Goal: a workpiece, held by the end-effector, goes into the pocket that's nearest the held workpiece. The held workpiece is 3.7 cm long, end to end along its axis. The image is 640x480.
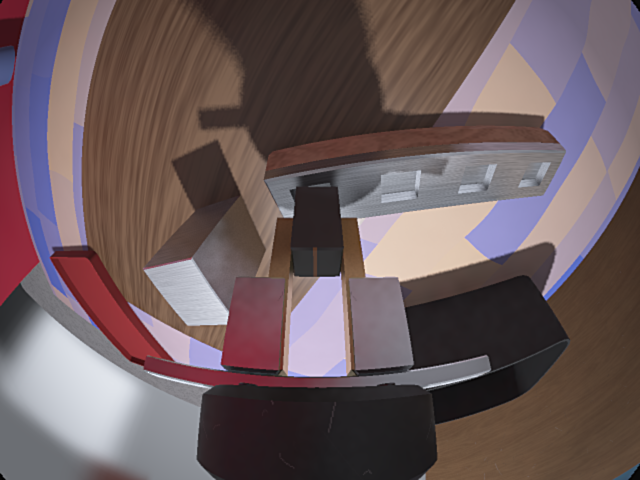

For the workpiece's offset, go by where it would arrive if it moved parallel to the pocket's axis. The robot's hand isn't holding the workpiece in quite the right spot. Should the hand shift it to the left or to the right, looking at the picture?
It should shift it to the left.
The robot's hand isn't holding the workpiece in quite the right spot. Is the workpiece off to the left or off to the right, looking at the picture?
It's off to the right.
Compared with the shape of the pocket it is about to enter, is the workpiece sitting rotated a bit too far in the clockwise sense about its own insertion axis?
Yes
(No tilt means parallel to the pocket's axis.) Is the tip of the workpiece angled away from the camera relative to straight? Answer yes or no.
yes
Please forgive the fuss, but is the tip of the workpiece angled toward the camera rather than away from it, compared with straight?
No
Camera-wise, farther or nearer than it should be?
Nearer
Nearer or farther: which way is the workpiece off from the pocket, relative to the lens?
Nearer
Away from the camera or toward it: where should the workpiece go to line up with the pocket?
Away from it
